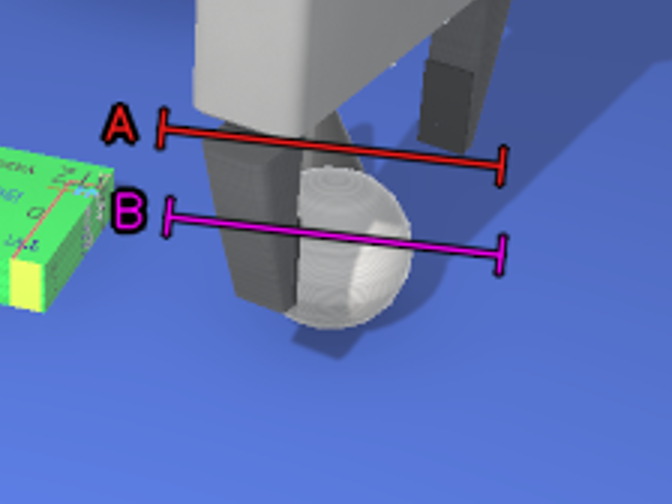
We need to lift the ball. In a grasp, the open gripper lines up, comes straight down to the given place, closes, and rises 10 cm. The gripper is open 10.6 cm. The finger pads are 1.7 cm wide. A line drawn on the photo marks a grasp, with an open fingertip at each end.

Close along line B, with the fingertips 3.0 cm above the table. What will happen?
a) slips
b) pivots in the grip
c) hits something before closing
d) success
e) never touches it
d
